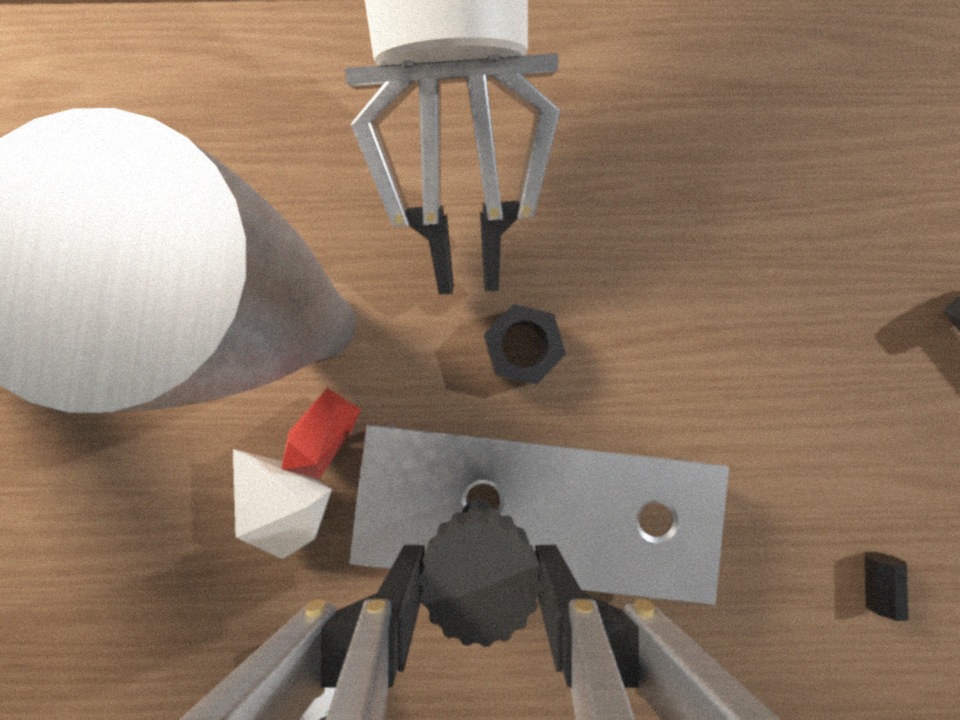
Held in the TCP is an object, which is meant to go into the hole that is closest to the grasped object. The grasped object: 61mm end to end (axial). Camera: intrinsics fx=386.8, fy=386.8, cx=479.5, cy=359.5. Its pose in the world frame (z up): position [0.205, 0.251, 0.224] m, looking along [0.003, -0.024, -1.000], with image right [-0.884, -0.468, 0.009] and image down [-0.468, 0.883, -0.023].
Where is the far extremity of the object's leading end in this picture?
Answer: (478, 531)
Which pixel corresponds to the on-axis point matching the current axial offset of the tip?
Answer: (483, 506)
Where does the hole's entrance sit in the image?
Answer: (483, 501)
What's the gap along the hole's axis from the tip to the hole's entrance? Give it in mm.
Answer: 7.4 mm
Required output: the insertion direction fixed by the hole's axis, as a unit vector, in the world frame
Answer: [0.00, 0.00, -1.00]
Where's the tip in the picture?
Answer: (477, 515)
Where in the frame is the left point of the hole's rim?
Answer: (465, 502)
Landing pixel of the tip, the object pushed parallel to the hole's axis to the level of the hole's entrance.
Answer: (477, 509)
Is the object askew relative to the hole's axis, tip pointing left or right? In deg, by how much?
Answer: left, 0.7 degrees
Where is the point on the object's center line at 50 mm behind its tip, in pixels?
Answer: (479, 566)
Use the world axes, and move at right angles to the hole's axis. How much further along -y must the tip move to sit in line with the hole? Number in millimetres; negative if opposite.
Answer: 4.7
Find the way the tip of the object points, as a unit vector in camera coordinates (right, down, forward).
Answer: [-0.02, 0.05, 1.00]
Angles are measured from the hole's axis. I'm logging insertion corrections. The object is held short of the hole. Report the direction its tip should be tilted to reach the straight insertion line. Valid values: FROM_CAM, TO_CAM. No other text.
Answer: TO_CAM
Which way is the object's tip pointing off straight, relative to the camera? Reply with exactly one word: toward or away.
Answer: away
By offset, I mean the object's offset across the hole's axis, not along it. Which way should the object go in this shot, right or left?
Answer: It should go right.
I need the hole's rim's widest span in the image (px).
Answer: 35 px
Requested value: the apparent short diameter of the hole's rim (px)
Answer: 34 px
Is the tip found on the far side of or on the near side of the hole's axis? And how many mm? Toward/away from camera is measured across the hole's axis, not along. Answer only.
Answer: far side, 3.9 mm
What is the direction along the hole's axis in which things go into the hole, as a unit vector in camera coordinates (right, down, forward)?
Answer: [-0.01, 0.02, 1.00]
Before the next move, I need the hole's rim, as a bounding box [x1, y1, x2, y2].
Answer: [465, 484, 500, 519]
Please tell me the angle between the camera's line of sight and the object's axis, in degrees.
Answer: 18.9 degrees
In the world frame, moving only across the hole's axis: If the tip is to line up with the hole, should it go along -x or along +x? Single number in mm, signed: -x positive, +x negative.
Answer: 0.5
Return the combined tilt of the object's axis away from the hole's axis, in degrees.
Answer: 1.9 degrees
